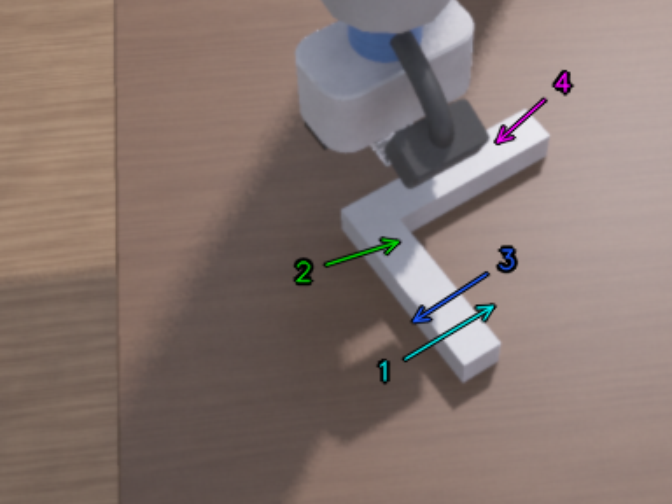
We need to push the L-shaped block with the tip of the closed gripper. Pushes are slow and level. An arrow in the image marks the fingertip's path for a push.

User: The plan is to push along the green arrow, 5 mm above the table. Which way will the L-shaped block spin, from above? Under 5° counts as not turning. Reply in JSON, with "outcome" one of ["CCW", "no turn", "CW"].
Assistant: {"outcome": "no turn"}
